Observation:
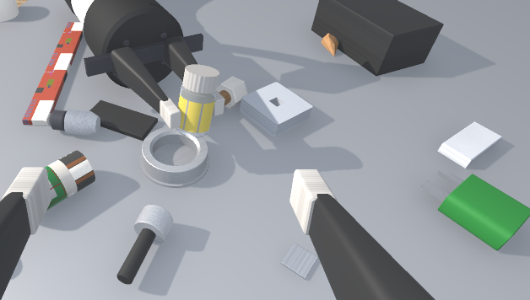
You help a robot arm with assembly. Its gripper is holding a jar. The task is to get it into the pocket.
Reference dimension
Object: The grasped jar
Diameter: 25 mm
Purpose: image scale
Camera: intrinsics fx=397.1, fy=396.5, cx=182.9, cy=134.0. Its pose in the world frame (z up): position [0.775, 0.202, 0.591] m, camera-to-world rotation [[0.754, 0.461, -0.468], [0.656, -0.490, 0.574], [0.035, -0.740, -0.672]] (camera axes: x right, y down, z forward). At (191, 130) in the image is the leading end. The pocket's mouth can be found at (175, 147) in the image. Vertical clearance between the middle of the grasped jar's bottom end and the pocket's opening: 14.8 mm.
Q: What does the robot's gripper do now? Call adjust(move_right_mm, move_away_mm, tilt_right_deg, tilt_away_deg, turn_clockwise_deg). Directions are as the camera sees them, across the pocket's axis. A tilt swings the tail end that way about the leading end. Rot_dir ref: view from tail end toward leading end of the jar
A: adjust(-11.5, -3.0, -6, -14, 0)

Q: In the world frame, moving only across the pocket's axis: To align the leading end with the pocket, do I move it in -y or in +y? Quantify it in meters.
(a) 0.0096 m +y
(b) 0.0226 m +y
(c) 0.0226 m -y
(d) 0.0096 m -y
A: d

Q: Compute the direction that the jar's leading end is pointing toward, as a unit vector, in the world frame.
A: [0.07, -0.26, -0.96]

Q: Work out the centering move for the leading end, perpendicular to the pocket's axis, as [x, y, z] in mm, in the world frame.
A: [-7.0, -9.6, 0.0]

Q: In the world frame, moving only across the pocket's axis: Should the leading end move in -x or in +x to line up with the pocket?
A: -x

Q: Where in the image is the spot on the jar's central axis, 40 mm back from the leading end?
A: (200, 79)

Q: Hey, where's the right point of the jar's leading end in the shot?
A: (205, 132)

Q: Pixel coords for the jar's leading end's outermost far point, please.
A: (191, 124)

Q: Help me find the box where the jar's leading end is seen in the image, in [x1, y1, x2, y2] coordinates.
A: [177, 124, 205, 137]

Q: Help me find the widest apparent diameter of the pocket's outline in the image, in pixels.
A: 45 px

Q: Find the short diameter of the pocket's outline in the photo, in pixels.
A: 31 px

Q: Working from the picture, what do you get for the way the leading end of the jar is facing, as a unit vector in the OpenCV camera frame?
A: [-0.15, 0.87, 0.46]

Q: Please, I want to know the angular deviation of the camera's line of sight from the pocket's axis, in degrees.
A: 45.9°

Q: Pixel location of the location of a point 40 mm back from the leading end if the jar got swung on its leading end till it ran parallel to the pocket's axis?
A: (194, 86)

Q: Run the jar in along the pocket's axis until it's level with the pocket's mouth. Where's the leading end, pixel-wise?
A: (190, 145)
